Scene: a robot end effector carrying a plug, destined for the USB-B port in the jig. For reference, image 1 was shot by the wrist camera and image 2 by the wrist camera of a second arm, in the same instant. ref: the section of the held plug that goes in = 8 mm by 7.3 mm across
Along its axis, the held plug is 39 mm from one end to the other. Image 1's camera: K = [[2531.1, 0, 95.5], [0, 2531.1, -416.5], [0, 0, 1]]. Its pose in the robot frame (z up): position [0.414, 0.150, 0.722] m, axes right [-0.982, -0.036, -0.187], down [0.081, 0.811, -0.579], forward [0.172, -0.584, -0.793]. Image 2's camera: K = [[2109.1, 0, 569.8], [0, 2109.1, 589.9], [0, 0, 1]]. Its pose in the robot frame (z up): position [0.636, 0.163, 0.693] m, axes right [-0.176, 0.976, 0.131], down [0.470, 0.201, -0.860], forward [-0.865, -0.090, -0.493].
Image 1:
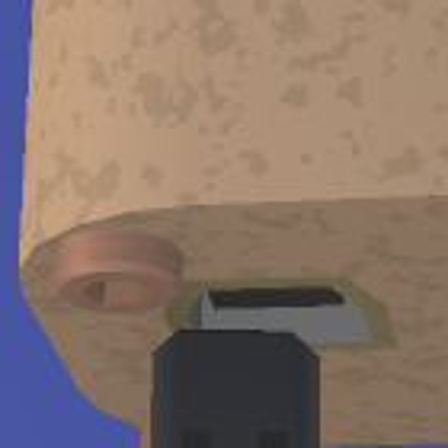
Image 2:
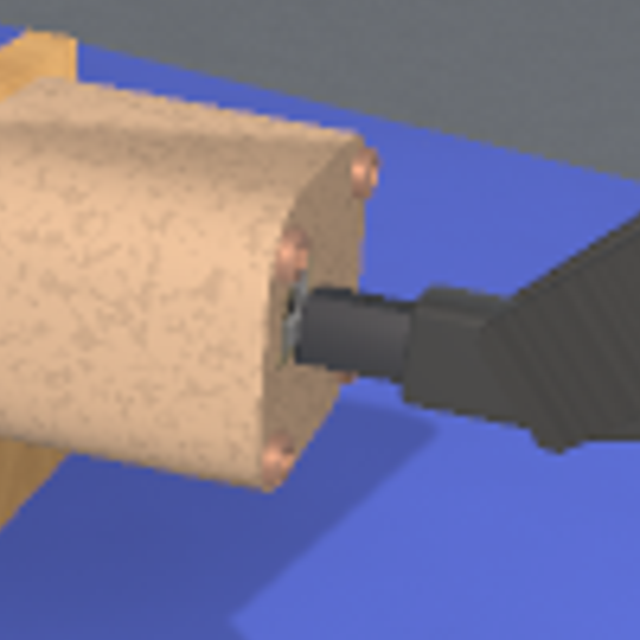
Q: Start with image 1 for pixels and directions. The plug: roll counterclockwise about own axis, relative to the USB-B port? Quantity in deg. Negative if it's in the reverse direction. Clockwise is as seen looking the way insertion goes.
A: -8
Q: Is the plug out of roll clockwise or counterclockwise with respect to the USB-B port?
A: Clockwise
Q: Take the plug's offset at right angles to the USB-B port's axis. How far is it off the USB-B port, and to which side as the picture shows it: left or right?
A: 2 mm to the left
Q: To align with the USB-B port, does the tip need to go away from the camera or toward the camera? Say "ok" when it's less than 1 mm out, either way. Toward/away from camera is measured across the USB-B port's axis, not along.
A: ok
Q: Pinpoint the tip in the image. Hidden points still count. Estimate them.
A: (235,354)
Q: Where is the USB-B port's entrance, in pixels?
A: (276,315)
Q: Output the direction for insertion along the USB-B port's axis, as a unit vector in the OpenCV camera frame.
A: [0.04, -0.81, 0.58]
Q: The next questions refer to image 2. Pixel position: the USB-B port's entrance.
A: (296,310)
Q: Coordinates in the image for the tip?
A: (307,321)
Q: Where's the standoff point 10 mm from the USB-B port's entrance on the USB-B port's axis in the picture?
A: (385,328)
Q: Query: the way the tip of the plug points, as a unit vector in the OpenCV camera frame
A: [-0.98, -0.20, 0.09]
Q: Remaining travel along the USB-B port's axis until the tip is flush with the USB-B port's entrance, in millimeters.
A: 2 mm
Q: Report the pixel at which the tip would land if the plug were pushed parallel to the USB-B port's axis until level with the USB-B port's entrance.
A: (291,318)
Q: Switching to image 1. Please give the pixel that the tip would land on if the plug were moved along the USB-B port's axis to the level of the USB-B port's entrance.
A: (235,317)
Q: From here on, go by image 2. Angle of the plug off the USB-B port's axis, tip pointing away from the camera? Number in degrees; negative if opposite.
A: 0
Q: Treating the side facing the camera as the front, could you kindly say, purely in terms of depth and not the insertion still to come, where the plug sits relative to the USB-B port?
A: In front of it
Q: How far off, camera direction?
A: 2 mm too close to the camera.
